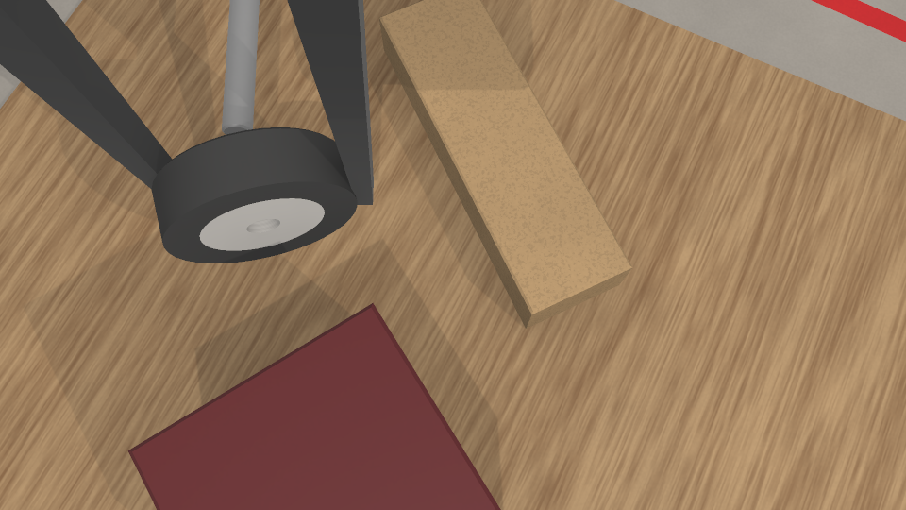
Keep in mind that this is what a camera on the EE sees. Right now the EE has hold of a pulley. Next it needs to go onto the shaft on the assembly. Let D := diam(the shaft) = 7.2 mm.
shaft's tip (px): x=237, y=132
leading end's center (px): x=250, y=174
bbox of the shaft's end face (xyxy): [223, 126, 250, 138]
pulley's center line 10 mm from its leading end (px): x=260, y=212
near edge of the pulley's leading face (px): x=252, y=127
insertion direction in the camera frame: [-0.03, -0.95, 0.30]
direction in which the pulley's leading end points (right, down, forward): [-0.29, -0.92, 0.27]
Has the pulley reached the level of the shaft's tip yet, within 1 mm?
no
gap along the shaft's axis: 11.0 mm
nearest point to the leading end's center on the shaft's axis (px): x=234, y=175
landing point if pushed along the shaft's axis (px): x=252, y=131
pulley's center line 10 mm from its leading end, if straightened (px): x=248, y=214
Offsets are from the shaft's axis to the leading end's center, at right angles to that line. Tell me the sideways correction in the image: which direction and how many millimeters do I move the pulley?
Left, 3.6 mm
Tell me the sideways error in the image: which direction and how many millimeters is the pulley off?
Right, 3.6 mm
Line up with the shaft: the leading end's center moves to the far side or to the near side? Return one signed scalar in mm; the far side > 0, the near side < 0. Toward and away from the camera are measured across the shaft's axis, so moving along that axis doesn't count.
1.4
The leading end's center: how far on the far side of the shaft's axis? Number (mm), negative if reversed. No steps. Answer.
-1.4
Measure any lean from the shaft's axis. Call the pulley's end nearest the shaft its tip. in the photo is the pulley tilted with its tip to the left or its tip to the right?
left
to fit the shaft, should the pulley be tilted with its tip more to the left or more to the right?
right
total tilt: 15.2°
